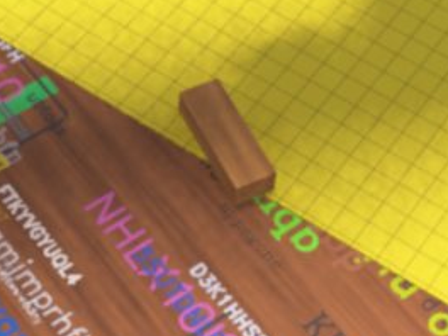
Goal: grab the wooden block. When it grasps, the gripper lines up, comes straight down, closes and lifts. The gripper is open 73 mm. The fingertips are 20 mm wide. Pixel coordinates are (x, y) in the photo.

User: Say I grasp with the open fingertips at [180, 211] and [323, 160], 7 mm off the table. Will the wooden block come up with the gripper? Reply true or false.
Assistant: true
